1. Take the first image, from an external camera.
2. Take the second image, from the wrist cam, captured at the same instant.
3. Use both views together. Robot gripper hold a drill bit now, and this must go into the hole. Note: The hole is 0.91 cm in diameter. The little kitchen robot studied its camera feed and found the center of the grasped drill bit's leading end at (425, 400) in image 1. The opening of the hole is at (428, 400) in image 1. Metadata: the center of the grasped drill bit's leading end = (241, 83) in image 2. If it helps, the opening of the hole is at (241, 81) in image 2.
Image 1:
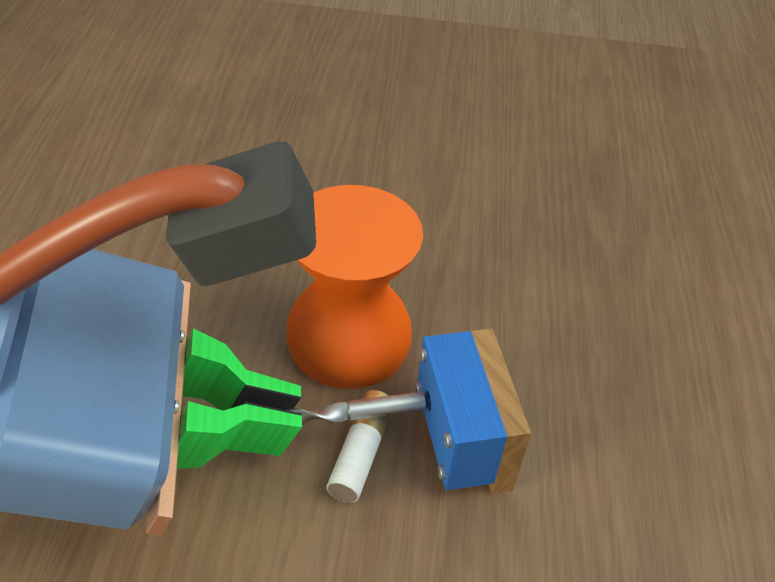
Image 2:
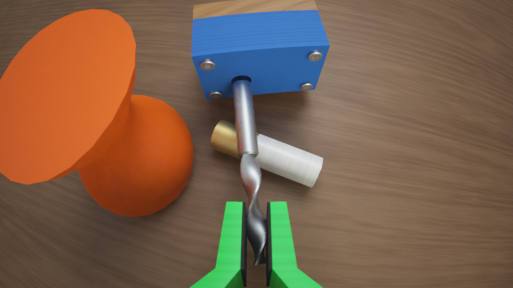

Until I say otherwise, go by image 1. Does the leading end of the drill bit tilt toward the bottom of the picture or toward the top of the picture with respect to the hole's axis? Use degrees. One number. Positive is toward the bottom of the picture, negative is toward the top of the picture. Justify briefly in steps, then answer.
Leading end at (425, 400)
50 mm back along its center line: (309, 415)
If it were straight, that would be at (309, 415)
The difference has a component of 0.0 px toward the top of the picture
At about 2.4 px/mm, that's 0.0 / 2.4 = 0.0 mm
Its rear end leans asin(0.0 / 50) = 0° that way
Answer: 0
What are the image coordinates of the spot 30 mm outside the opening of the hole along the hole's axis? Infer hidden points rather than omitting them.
(360, 409)
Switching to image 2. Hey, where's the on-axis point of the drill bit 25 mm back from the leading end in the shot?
(246, 135)
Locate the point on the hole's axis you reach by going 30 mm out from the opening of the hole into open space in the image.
(247, 143)
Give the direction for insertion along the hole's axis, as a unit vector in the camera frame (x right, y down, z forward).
[-0.11, -0.93, 0.36]
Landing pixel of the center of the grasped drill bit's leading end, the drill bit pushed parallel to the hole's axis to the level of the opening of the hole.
(241, 80)
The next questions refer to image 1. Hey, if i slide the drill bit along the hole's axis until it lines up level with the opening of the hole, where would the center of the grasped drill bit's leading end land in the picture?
(428, 400)
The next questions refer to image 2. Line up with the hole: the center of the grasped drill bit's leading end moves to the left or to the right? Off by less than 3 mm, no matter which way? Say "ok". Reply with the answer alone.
ok
